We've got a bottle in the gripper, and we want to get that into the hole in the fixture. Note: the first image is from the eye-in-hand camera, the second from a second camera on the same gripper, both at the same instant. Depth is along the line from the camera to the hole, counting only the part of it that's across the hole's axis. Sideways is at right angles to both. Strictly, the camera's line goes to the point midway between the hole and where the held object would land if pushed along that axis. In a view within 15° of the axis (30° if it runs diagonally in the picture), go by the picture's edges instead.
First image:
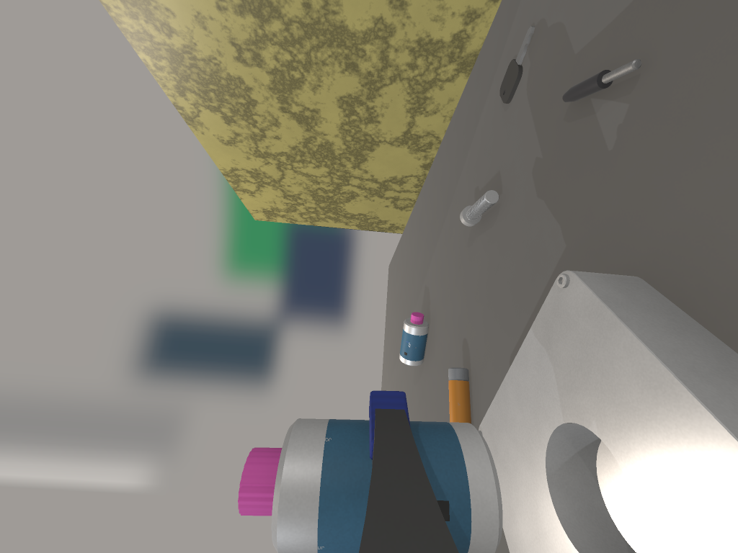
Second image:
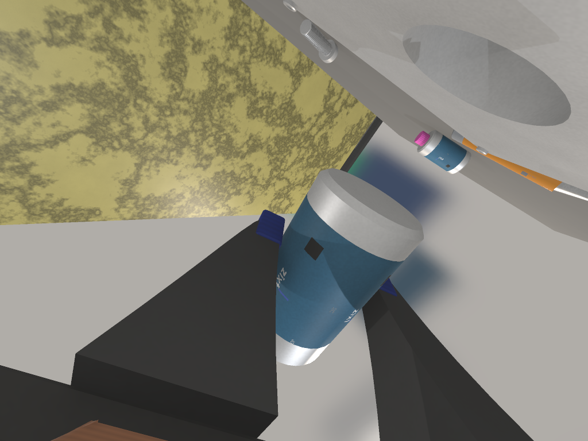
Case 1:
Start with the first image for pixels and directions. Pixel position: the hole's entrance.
[583, 490]
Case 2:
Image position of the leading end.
[479, 484]
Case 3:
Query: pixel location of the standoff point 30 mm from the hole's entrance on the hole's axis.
[498, 485]
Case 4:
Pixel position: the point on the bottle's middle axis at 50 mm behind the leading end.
[330, 481]
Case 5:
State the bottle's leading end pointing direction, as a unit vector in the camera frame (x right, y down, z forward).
[1.00, 0.04, 0.03]
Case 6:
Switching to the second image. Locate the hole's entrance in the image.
[474, 80]
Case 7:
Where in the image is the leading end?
[374, 196]
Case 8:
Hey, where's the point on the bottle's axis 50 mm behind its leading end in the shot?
[299, 300]
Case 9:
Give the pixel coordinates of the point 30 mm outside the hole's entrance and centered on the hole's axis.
[395, 178]
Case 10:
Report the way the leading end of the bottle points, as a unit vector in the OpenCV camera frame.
[0.46, -0.79, -0.42]
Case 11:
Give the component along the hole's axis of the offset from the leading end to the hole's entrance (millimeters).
38 mm
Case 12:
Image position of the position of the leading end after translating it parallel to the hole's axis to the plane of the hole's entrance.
[470, 74]
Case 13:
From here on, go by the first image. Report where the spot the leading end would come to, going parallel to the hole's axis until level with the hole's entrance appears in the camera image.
[588, 490]
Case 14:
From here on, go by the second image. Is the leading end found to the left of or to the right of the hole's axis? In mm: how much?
Left, 1 mm
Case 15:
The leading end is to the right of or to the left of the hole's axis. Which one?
Left
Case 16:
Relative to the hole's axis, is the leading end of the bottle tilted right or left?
Left
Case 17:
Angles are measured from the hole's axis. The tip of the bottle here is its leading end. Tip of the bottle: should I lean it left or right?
Right.
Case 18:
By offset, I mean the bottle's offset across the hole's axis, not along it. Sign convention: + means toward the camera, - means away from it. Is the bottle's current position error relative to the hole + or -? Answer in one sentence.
The error is +.
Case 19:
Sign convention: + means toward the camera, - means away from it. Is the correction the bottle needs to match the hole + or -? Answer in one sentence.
The correction is -.
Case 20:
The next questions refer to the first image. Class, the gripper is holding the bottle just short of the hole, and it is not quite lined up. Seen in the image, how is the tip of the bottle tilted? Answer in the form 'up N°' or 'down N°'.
up 2°
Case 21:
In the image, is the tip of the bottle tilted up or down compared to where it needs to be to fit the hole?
up
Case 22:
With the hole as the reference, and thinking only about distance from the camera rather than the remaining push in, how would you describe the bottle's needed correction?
Further from the camera
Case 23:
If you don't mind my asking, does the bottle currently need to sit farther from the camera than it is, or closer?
farther
